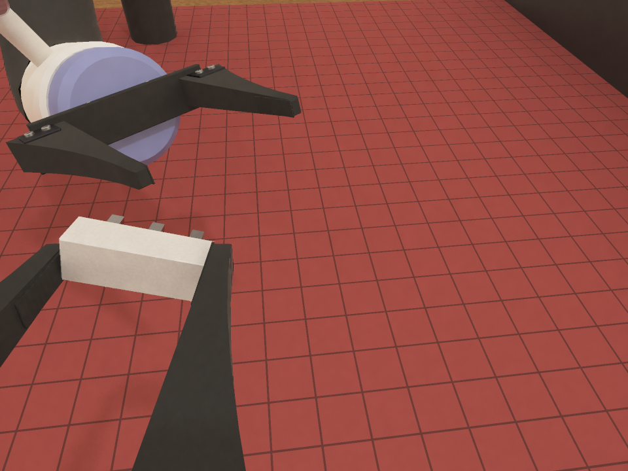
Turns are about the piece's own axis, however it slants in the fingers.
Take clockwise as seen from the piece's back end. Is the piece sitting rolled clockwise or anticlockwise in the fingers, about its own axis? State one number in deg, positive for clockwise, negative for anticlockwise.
13
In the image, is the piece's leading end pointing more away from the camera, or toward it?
Away
